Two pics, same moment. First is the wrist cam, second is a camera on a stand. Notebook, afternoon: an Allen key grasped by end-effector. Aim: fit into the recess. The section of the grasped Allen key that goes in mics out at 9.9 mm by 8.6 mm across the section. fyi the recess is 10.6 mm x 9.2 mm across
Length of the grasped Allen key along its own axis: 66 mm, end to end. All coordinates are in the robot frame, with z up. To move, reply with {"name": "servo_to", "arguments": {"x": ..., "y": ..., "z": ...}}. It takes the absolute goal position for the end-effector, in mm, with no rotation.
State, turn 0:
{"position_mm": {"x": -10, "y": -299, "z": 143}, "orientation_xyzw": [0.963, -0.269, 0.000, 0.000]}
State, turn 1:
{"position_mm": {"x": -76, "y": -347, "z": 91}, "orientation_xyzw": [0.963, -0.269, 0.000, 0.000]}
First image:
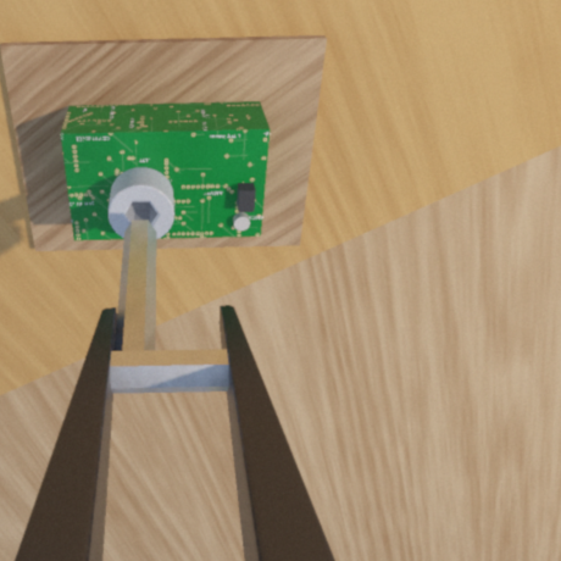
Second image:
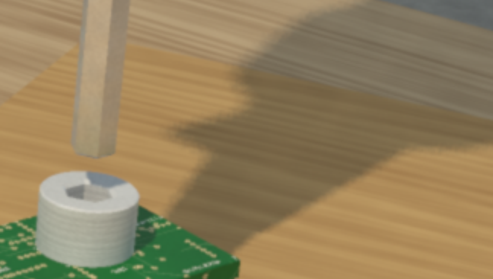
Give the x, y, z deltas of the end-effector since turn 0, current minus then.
{"x": -66, "y": -48, "z": -52}
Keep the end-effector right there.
{"name": "servo_to", "arguments": {"x": -76, "y": -347, "z": 91}}
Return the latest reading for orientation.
[0.963, -0.269, 0.000, 0.000]
